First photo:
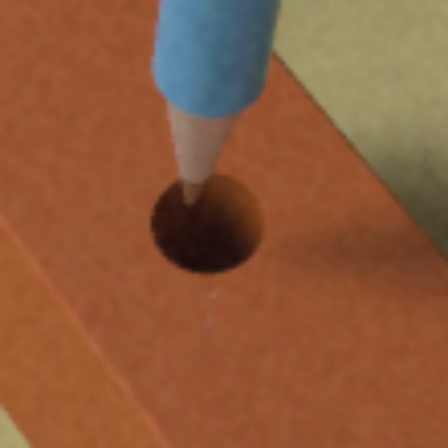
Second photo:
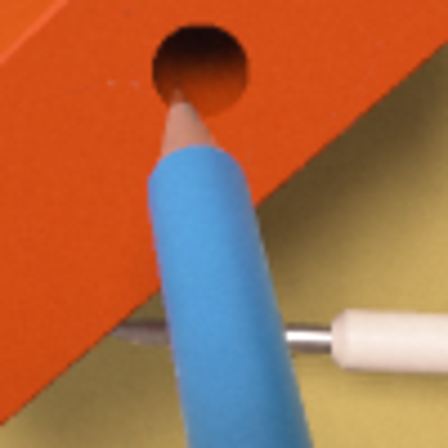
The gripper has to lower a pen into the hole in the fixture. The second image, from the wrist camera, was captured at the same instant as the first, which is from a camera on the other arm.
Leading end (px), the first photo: (190,200)
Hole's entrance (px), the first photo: (207,222)
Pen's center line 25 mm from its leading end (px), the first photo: (215,34)
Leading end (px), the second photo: (177,93)
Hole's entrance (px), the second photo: (200,71)
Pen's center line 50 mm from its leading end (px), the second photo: (236,378)
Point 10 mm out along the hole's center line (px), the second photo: (203,107)
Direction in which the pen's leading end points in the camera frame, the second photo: [-0.15, -0.62, 0.77]
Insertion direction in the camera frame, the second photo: [-0.07, -0.56, 0.83]
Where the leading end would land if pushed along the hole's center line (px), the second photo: (176,61)
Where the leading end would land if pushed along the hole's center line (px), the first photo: (192,246)

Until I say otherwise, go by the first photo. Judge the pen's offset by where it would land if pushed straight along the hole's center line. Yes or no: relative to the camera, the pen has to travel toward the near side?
No

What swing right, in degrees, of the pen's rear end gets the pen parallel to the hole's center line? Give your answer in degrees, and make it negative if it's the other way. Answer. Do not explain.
-5

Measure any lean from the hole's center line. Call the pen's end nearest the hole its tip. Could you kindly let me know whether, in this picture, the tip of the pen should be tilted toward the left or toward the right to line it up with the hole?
The tip should be tilted toward the right.

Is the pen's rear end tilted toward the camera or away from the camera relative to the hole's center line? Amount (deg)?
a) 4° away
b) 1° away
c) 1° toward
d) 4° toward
a

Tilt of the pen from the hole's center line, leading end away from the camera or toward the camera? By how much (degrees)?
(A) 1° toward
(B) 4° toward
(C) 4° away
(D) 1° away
B

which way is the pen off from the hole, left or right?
left

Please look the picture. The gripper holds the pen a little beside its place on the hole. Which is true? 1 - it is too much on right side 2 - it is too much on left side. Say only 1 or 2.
2

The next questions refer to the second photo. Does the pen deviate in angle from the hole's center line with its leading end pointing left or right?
Left

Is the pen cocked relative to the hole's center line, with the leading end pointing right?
No
